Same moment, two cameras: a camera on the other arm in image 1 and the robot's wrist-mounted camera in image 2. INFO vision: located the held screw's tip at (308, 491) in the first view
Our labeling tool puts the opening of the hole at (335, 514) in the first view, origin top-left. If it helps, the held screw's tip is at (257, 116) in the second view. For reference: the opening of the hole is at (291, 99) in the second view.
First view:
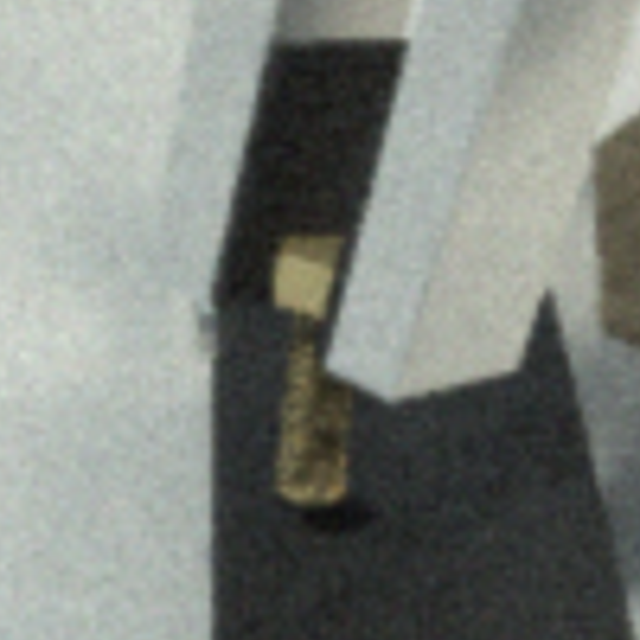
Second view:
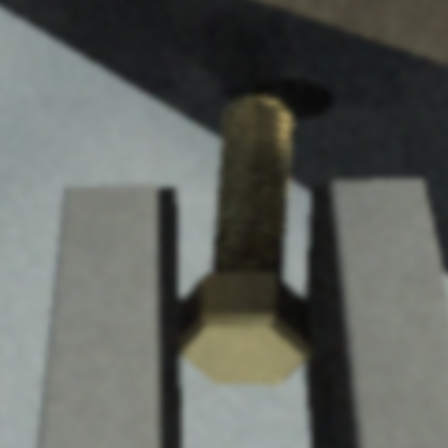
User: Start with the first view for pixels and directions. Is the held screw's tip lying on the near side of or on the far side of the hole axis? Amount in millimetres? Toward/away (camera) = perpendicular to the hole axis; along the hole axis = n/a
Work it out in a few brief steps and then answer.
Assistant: The first view: tip at (308, 491), hole at (335, 514)
The second view: tip at (257, 116), hole at (291, 99)
Let g be the gap along the axis, d the offset away from the first view's camera, and s the offset to the right in the first view
s ≈ -2.5 mm
In the first view it looks 2.0 mm out along the axis: 0.85 g + 0.53 d = 2.0
In the second view it looks 1.5 mm out along the axis: 0.88 g - 0.38 d - 0.29 s = 1.5
Solving: g = 1.5 mm, d = 1.4 mm
So: Far side, 1.4 mm

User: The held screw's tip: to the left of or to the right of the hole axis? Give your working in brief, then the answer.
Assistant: Tip at (308, 491), hole at (335, 514)
Gap along the axis ≈ 1.5 mm
Pushed straight in, it lands at (308, 505)
Its miss has a component of 27.8 px left
Scale that way ≈ 11.21 px/mm
Offset = 27.8 / 11.21 = 2.5 mm
So: Left

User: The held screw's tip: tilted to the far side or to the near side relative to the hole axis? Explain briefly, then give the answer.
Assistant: If it were straight, the held screw would be seen about 59° from end-on
It's seen about 67° from end-on
Its rear end leans 67 - 59 = 8° to the far side, so its tip points to the near side
So: Near side

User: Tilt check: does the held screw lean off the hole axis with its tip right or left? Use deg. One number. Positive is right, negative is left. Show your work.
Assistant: Tip at (308, 491)
20 mm back along its center line: (332, 278)
If it were straight, that would be at (311, 289)
The difference has a component of 20.9 px right
At about 11.79 px/mm, that's 20.9 / 11.79 = 1.8 mm
Its rear end leans asin(1.8 / 20) = 5° that way, so its tip points left
So: -5
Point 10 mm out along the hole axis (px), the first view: (338, 416)
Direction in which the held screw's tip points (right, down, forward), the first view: [-0.16, 0.88, 0.44]
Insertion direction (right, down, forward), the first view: [-0.08, 0.81, 0.57]
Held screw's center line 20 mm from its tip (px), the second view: (244, 328)
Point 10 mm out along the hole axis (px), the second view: (288, 209)
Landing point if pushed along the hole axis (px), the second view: (258, 100)
